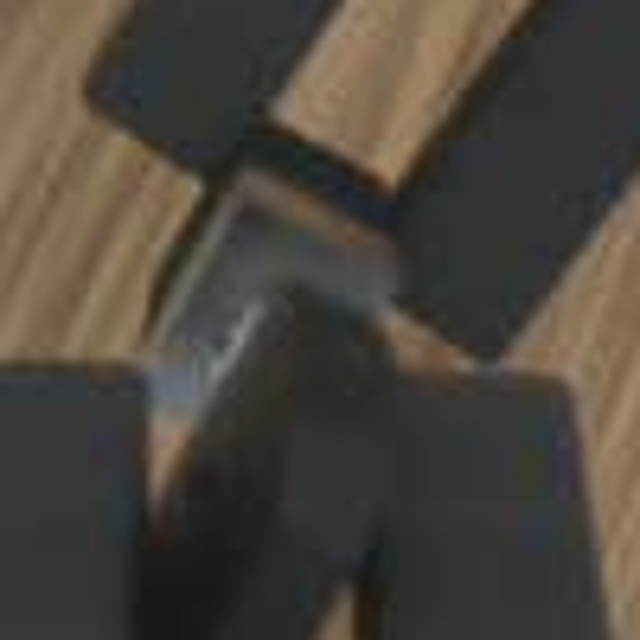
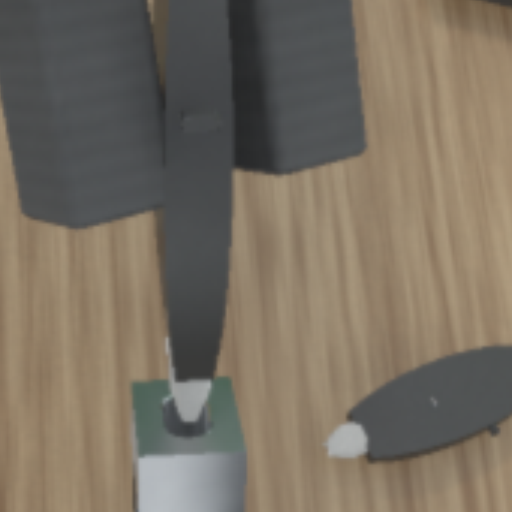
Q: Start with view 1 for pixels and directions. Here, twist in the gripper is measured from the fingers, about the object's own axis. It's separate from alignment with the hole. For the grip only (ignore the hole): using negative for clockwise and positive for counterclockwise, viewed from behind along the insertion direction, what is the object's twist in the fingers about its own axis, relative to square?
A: -27°

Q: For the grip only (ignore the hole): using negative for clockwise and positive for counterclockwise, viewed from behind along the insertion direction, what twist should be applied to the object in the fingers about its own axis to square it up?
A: 27°

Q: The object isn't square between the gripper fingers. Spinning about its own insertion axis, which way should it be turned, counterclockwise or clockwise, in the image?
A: counterclockwise
